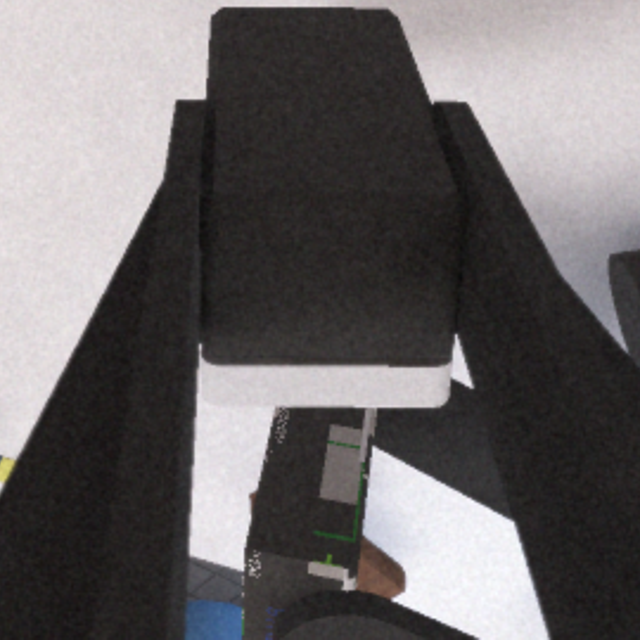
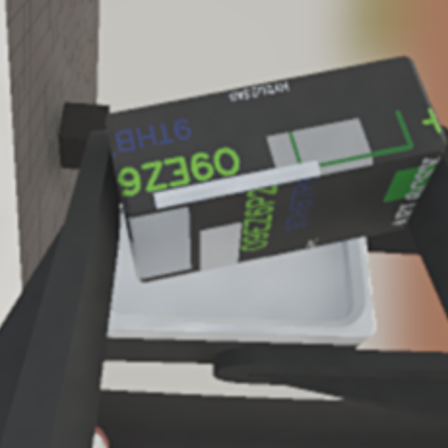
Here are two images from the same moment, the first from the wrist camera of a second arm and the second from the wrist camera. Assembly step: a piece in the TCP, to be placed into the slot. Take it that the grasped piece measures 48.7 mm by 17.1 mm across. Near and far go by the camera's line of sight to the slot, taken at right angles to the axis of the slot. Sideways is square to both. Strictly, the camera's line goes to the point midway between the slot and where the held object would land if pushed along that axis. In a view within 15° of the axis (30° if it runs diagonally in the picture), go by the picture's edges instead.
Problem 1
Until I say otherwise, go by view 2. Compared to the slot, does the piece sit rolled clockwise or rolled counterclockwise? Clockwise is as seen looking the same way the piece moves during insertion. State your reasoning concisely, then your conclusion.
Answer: Across its leading end, its midline runs from x=134, y=240 to x=385, y=188
Matched to the slot, that would run from x=132, y=216 to x=391, y=212
So it's rolled about 12° counterclockwise
=> Counterclockwise

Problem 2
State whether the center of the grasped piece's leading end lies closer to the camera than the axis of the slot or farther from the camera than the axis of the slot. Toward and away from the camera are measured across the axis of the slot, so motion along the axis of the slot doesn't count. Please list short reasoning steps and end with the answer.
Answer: View 2: leading end at x=261, y=214, slot at x=228, y=260
View 1: leading end at x=322, y=430, slot at x=309, y=263
Let g be the gap along the axis, d the offset away from view 2's camera, and s the offset to the right in view 2
s ≈ 1.4 mm
In view 2 it looks 10.0 mm out along the axis: 0.38 g + 0.92 d - 0.01 s = 10.0
In view 1 it looks 27.1 mm out along the axis: 0.82 g + 0.32 d + 0.47 s = 27.1
Solving: g = 33.4 mm, d = -2.9 mm
=> Closer

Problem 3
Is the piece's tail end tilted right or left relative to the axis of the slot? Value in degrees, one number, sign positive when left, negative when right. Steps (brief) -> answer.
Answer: Leading end at x=261, y=214
30 mm back along its center line: x=273, y=135
If it were straight, that would be at x=303, y=137
The difference has a component of 28.1 px left
At about 6.68 px/mm, that's 28.1 / 6.68 = 4.2 mm
Its tail end leans asin(4.2 / 30) = 8° that way, so its leading end points right
=> +8

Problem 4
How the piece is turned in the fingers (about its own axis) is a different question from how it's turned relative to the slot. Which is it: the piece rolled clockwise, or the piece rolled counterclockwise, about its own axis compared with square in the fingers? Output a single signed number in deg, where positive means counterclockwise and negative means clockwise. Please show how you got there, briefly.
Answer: Across its leading end, its midline runs from x=134, y=240 to x=385, y=188
Square in the fingers, that would run from x=132, y=216 to x=391, y=212
So it's rolled about 12° counterclockwise
=> +12
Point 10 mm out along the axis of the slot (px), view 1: x=307, y=316
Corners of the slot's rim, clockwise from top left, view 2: x=102, y=202, x=347, y=214, x=359, y=319, x=97, y=310
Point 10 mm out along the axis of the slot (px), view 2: x=237, y=243
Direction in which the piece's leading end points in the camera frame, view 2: [0.03, 0.49, 0.87]
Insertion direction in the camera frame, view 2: [-0.12, 0.48, 0.87]
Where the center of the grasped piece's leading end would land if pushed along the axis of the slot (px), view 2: x=228, y=274
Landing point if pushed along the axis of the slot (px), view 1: x=330, y=262
